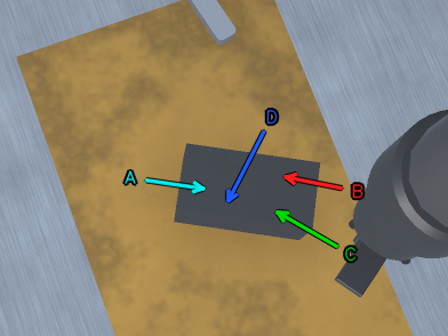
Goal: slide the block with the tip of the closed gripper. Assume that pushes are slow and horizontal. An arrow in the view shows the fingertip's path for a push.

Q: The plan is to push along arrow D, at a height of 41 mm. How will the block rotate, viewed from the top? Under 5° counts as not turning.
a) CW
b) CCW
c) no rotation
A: b

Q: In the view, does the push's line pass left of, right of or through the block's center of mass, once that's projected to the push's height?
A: Left of it

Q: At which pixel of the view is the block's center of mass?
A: [244, 193]

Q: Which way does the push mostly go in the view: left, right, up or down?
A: down

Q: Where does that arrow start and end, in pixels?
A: From [263, 131] to [228, 200]
